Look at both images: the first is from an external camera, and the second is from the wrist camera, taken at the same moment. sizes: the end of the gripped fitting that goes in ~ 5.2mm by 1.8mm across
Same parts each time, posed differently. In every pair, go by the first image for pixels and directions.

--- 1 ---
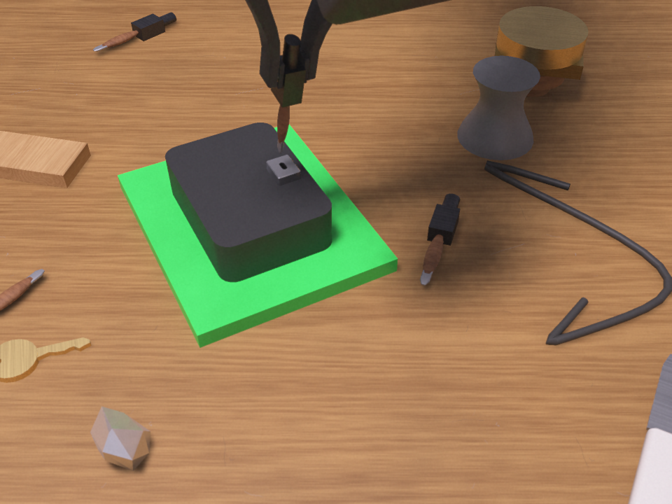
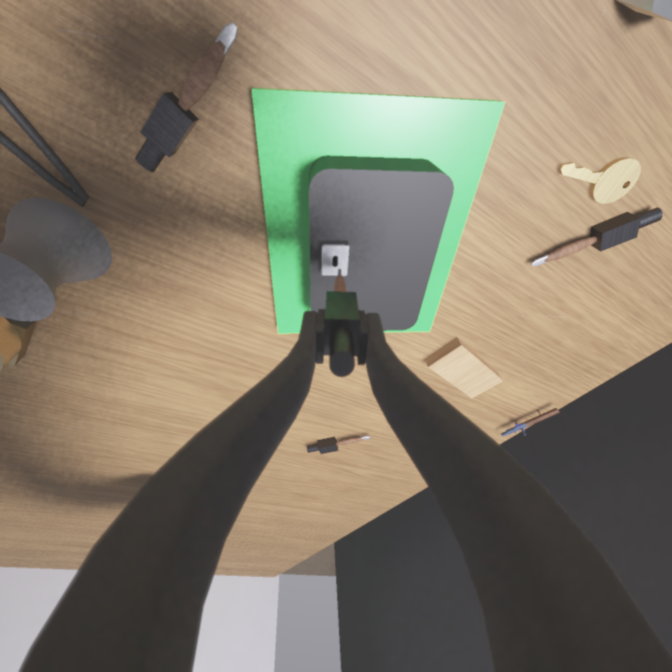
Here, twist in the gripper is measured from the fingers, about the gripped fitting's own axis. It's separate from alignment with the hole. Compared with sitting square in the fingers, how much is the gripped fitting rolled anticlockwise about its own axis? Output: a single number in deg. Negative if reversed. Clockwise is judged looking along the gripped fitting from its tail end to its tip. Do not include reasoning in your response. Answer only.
0
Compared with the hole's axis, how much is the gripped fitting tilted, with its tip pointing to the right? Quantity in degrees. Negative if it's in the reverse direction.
-8
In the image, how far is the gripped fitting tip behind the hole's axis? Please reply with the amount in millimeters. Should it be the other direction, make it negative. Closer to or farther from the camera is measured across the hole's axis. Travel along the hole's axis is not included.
-0.2
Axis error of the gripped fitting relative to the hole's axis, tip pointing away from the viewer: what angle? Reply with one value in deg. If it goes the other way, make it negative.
7
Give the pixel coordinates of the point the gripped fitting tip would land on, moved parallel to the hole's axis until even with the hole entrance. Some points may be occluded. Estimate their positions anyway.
(280, 166)

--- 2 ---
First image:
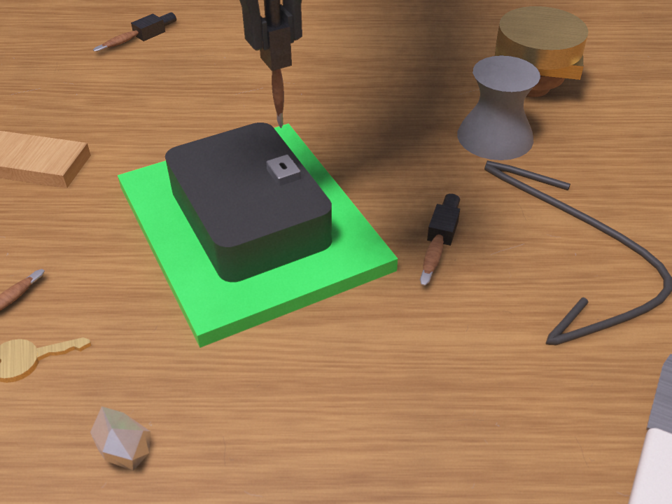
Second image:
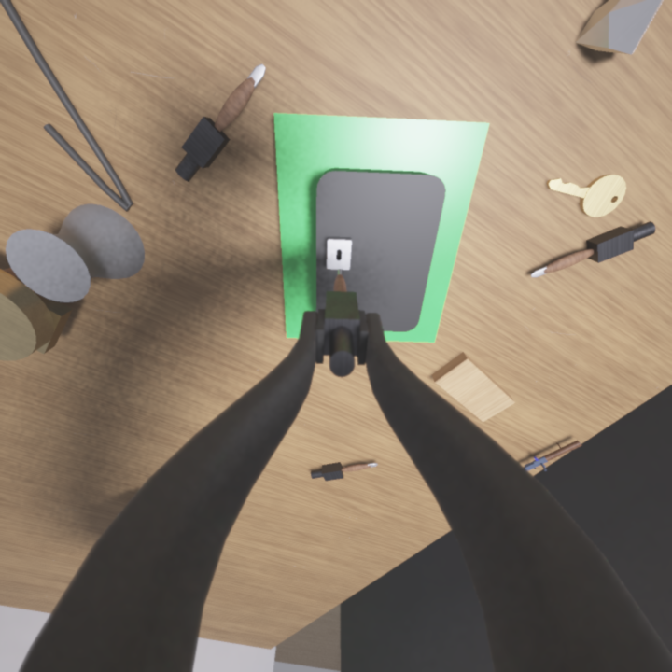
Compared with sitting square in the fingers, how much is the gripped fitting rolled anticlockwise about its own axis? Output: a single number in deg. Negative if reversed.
0
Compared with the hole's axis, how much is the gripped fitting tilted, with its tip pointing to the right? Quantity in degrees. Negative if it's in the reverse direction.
0
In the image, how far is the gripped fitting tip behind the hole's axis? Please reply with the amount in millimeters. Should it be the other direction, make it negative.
0.0
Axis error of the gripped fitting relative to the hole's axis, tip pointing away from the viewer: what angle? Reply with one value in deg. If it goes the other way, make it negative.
0
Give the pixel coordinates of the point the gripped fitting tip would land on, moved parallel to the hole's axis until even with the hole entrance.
(283, 165)
